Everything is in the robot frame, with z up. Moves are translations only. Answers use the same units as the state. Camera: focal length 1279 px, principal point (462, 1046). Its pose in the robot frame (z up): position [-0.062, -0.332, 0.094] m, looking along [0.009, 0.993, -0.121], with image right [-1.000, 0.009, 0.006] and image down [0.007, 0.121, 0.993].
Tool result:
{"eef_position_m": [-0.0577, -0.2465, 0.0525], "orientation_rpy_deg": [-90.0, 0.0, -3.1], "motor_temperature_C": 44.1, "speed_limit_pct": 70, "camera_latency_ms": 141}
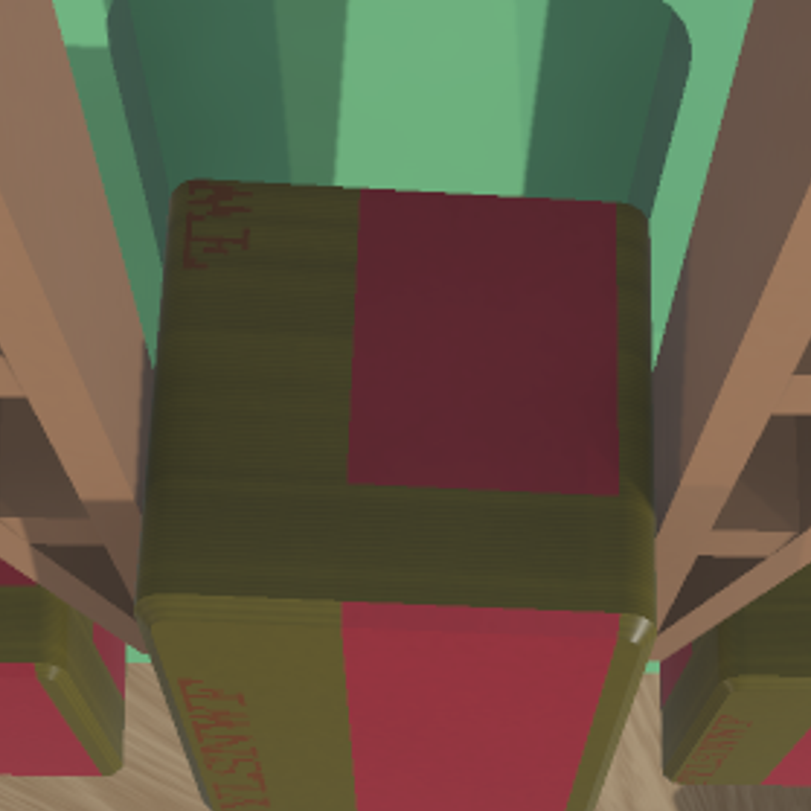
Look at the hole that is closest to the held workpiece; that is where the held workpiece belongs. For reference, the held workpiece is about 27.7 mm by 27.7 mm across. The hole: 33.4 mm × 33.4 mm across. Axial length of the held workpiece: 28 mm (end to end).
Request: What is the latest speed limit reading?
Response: 70%

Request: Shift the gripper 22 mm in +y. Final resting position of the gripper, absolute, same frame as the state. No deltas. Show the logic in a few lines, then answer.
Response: Now at [-0.0577, -0.2465, 0.0525]
Move by [0.0000, 0.0220, 0.0000]
x: -0.0577 + 0.0000 = -0.0577
y: -0.2465 + 0.0220 = -0.2245
z: 0.0525 + 0.0000 = 0.0525
Answer: [-0.0577, -0.2245, 0.0525]

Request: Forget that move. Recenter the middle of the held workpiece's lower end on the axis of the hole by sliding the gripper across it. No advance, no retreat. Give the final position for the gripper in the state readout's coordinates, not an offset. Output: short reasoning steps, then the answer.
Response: Now at [-0.0577, -0.2465, 0.0525]
Move by [0.0006, -0.0015, 0.0000]
x: -0.0577 + 0.0006 = -0.0571
y: -0.2465 - 0.0015 = -0.2480
z: 0.0525 + 0.0000 = 0.0525
Answer: [-0.0571, -0.2480, 0.0525]
